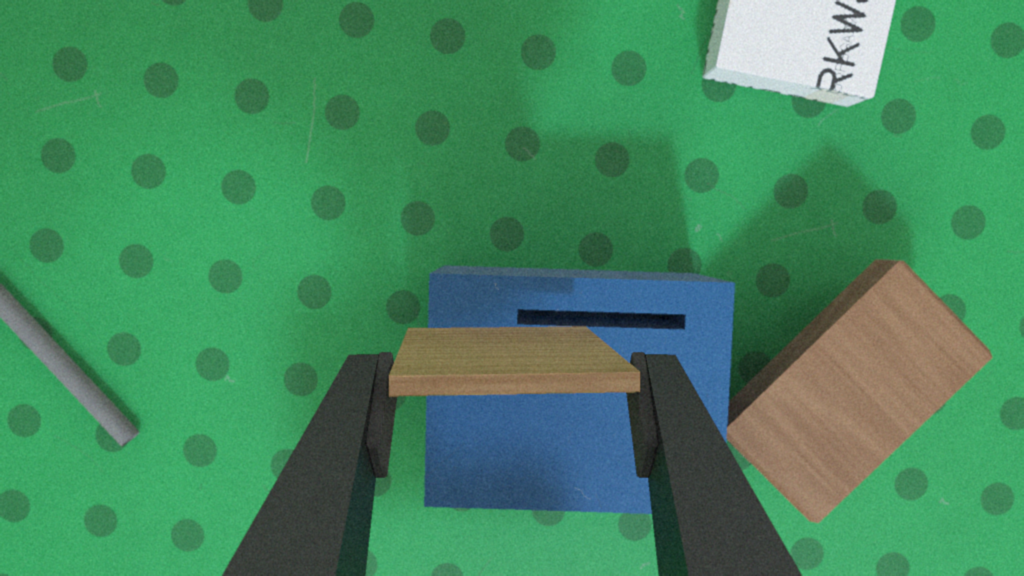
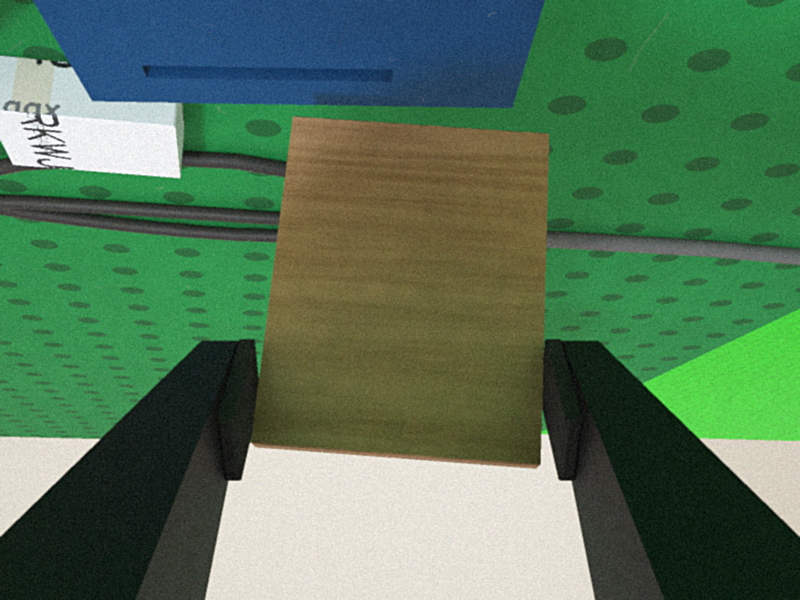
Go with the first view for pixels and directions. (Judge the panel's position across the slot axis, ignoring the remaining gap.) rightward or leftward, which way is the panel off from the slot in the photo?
leftward
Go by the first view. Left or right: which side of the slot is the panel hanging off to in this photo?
left
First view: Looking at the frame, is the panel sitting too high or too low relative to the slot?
Too low
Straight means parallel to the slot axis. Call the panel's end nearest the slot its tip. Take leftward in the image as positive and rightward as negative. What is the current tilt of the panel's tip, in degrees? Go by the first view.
4°
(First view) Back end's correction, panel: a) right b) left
b
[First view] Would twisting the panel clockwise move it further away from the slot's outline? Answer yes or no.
No
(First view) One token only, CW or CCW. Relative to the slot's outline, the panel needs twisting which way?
CW
